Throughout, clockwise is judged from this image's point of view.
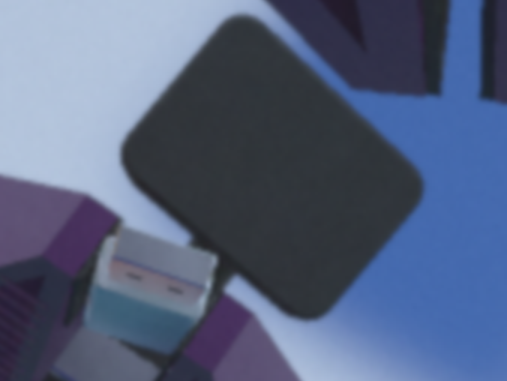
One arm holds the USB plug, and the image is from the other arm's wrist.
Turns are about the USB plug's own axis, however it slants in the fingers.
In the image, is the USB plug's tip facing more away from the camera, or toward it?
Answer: toward
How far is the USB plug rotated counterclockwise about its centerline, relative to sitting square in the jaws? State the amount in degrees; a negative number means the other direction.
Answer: 18
